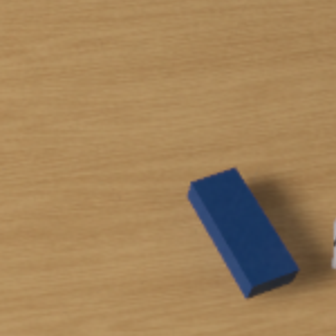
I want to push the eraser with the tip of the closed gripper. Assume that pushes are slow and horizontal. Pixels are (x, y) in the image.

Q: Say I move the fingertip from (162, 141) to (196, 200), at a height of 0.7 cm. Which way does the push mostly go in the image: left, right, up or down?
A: down

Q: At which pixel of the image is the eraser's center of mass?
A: (240, 231)

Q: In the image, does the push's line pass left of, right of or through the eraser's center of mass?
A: Left of it

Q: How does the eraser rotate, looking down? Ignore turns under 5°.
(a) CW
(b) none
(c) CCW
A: c
